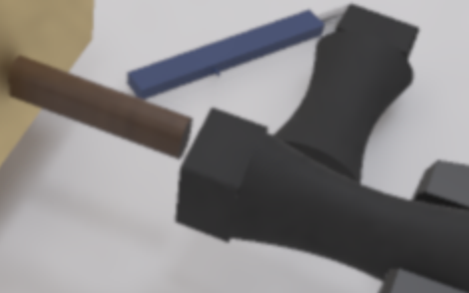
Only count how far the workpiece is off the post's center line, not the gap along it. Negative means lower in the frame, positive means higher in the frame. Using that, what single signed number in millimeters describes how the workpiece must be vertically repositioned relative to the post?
+4.3 mm
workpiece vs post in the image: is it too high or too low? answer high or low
low
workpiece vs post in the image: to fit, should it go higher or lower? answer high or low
high
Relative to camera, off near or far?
Far
